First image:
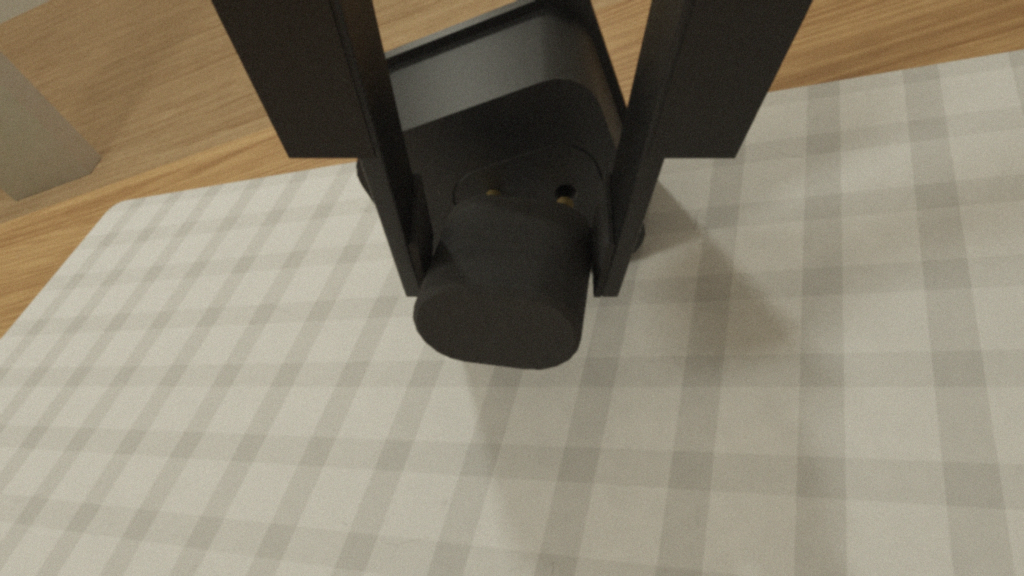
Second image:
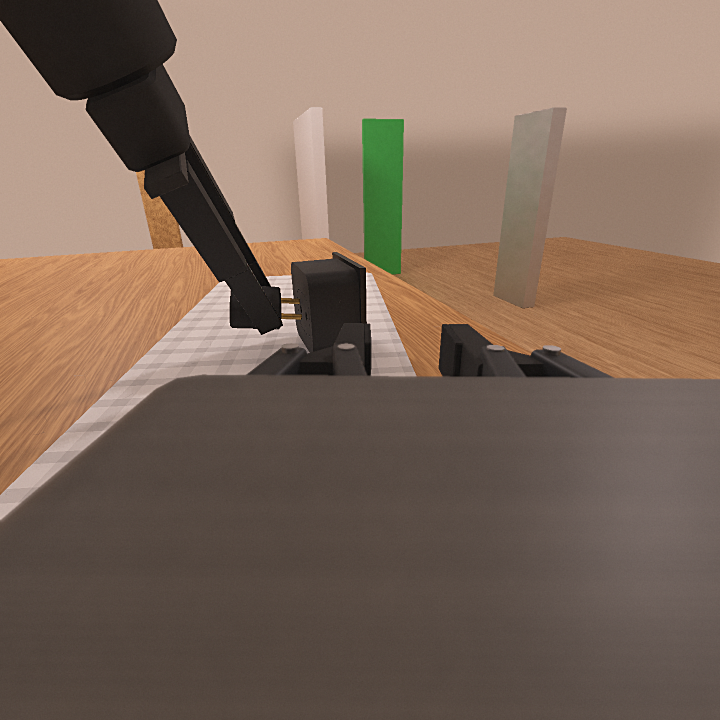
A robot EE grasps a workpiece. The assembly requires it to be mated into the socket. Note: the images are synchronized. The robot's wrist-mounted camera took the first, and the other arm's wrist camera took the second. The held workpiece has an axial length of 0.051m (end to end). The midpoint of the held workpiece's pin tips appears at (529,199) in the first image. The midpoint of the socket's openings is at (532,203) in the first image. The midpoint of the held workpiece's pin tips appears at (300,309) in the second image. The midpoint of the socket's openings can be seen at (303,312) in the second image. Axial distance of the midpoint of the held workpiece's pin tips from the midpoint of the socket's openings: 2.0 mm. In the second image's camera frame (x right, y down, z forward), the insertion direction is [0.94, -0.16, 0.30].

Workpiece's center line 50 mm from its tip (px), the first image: (495,328)
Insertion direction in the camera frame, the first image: [0.00, -0.71, 0.70]
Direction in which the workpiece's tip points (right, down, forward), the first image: [0.16, -0.64, 0.75]
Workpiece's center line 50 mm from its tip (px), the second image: (232,306)
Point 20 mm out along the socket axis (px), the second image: (277,315)
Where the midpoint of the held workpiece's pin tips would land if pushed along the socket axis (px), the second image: (303,308)
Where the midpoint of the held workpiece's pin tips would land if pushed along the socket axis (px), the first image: (529,194)

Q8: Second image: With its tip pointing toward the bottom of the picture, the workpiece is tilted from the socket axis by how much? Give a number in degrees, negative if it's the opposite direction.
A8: 9

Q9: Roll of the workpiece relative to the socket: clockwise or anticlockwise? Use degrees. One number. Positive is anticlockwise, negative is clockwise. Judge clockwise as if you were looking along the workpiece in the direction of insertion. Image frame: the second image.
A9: -22

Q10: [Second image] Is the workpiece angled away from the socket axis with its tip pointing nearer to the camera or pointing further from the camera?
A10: Nearer

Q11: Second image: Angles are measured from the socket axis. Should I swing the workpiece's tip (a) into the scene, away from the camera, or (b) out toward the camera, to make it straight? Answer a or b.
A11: a

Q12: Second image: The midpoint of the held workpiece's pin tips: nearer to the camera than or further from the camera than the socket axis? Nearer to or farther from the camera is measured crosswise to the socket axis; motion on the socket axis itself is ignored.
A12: Nearer

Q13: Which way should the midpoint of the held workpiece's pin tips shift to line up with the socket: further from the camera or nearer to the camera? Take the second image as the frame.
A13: Further

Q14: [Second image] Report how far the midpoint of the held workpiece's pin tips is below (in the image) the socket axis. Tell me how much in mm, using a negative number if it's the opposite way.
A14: -3

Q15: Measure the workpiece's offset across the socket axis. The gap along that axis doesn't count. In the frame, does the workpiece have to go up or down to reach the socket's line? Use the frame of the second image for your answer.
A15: It has to go down in the frame.
